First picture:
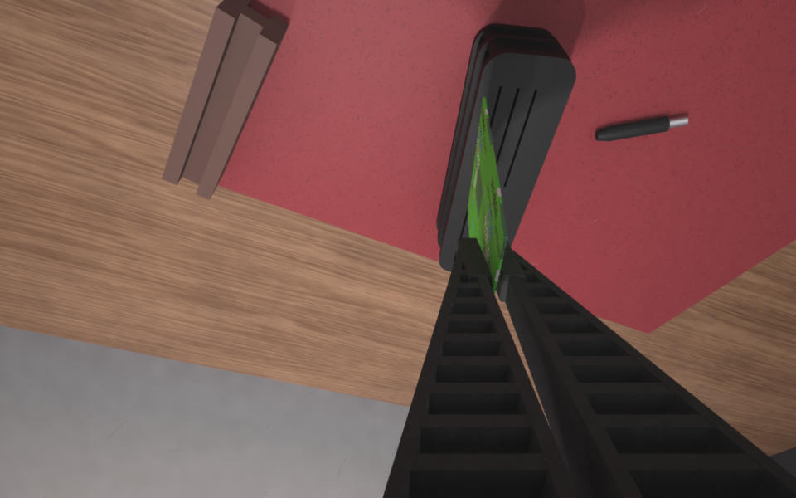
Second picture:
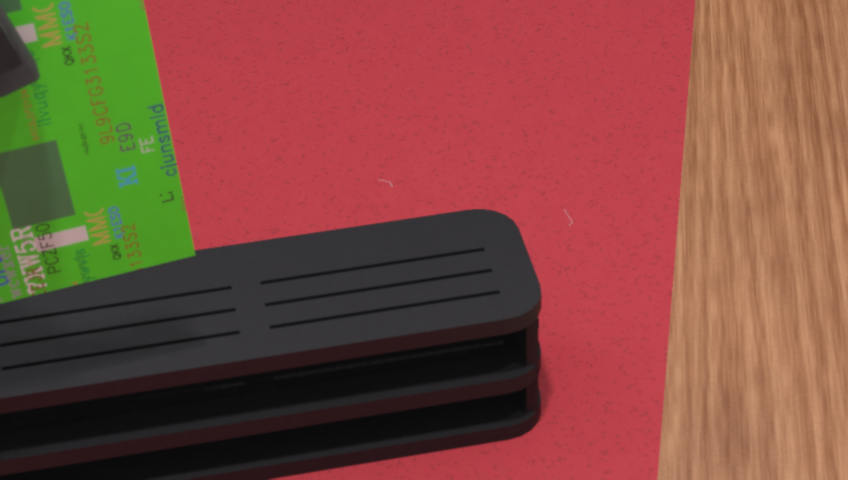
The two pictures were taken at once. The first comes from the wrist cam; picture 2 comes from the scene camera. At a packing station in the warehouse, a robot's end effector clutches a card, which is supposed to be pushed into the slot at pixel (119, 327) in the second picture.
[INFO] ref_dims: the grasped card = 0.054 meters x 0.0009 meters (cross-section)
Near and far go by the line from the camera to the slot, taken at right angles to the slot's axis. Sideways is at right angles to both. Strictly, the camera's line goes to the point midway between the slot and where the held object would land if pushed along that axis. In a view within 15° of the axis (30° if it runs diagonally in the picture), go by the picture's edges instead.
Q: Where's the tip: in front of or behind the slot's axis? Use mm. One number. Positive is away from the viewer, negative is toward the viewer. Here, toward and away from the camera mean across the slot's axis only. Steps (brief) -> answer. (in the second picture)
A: The second picture: tip at [72, 285], slot at [119, 327]
The first picture: tip at [475, 157], slot at [502, 141]
Let g be the gap along the axis, d the offset away from the second picture's camera, and s the offset to the right in the second picture
s ≈ -8.4 mm
In the second picture it looks 10.7 mm out along the axis: 0.76 g + 0.65 d + 0.01 s = 10.7
In the first picture it looks -12.9 mm across the axis (right is positive): 0.9 d - 0.44 s = -12.9
Solving: g = 30.0 mm, d = -18.4 mm
Answer: -18.4
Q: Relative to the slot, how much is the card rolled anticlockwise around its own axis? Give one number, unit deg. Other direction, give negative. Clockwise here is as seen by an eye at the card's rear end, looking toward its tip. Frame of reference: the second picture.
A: 5
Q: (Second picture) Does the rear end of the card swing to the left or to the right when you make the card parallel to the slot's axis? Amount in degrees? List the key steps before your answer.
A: Tip at [72, 285]
50 mm back along its center line: [23, 104]
If it were straight, that would be at [34, 91]
The difference has a component of 12.8 px to the left
At about 5.17 px/mm, that's 12.8 / 5.17 = 2.5 mm
Its rear end leans asin(2.5 / 50) = 3° that way, so its tip points to the right
Answer: Right, 3°
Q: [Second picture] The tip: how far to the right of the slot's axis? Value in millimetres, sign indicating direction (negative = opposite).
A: -8.4
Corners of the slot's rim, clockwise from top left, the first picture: [516, 90], [519, 90], [491, 184], [489, 183]
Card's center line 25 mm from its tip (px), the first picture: [478, 190]
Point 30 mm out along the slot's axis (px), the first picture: [513, 176]
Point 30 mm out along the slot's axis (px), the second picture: [100, 225]
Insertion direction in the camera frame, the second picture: [0.04, 0.78, 0.62]
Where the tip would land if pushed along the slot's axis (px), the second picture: [92, 386]
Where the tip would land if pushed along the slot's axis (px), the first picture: [468, 124]
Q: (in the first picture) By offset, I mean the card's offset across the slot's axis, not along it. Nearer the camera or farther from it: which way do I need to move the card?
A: Farther from it.
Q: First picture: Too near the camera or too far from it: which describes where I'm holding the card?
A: Too near the camera.
